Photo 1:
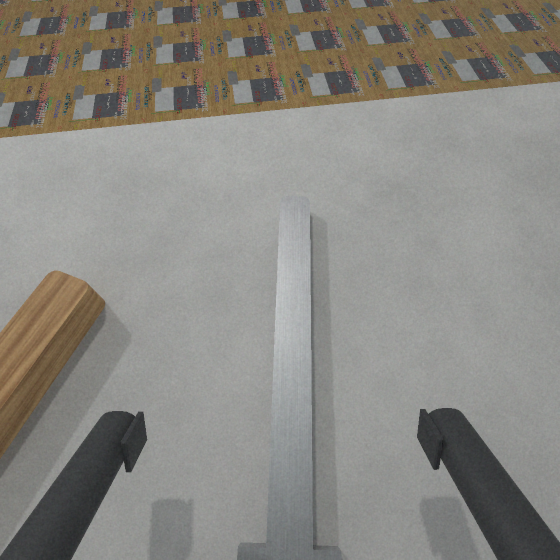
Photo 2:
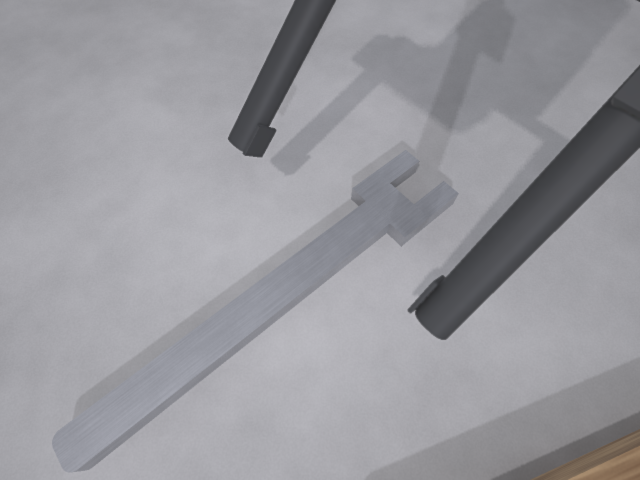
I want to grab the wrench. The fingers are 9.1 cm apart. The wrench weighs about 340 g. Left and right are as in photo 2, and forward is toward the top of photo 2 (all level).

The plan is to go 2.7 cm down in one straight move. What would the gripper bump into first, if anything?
Nothing
